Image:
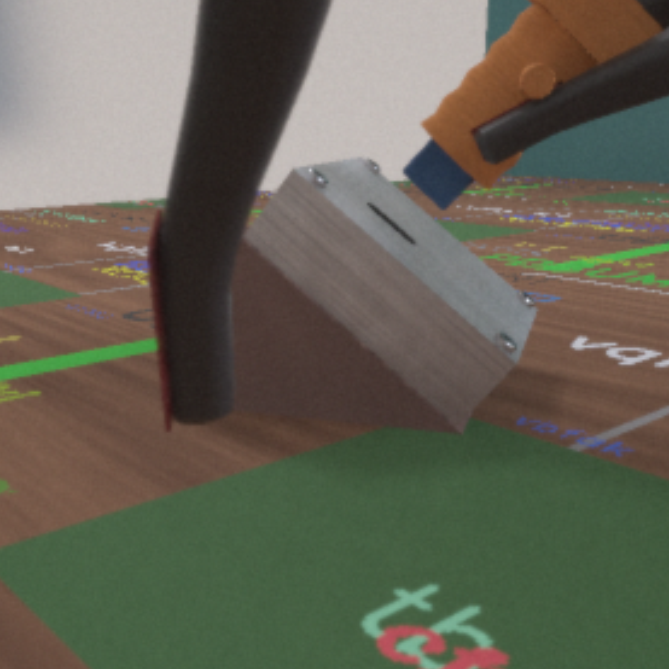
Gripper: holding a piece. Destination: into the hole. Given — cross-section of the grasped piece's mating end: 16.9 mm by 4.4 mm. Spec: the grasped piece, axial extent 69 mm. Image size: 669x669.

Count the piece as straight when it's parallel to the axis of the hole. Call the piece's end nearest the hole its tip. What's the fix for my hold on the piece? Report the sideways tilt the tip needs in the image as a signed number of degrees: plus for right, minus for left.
4.3°
